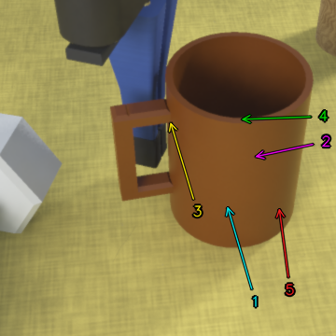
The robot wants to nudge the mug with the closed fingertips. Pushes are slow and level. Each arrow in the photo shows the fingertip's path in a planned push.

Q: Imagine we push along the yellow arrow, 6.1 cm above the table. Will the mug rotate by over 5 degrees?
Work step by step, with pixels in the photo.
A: The push goes from (193, 199) to (170, 123).
In the photo, it goes mostly up.
The center of mass is at (223, 152). Projected to the push's height, it's at (224, 120).
The push's line passes left of the center of mass.
Pushing up, left of the center of mass, turns it clockwise.
Answer: Yes
